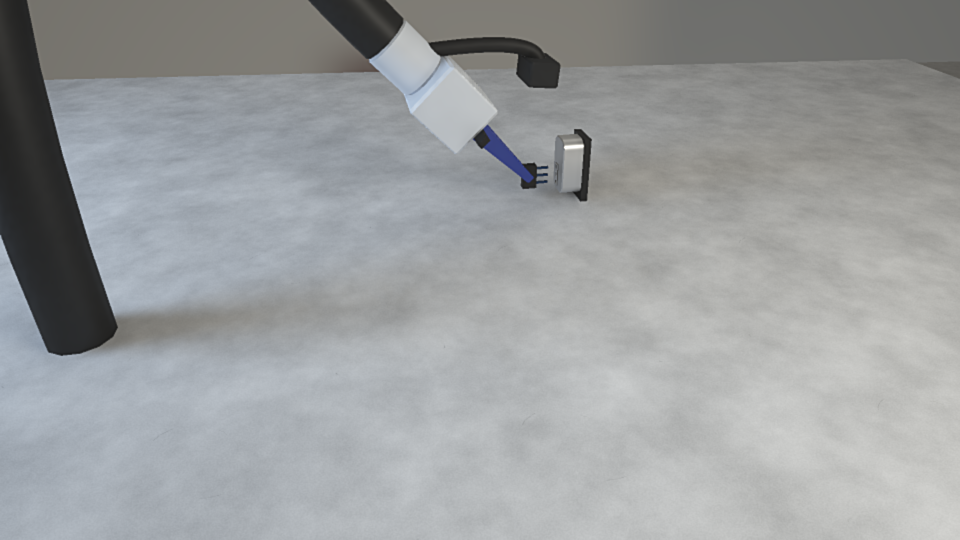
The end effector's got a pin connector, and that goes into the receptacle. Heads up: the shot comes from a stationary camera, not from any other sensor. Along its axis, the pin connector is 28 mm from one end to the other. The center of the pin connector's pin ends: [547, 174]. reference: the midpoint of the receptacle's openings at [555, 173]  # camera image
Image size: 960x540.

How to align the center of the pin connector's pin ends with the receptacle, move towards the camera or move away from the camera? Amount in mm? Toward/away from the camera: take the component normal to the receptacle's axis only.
Can't tell exactly from this view: somewhere between 8.0 mm towards and 8.0 mm away. I'd look again from closer, or from another side.
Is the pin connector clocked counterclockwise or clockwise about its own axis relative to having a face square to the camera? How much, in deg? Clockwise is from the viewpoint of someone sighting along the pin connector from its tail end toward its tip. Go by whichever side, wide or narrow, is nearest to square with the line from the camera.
Clockwise, 22.8 degrees
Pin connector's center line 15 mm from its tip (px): [533, 175]
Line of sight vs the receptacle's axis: 73.6 degrees
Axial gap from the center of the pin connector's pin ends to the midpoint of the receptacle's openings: 8.7 mm
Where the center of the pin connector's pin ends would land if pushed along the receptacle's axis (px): [555, 173]
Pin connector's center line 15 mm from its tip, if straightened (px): [533, 175]
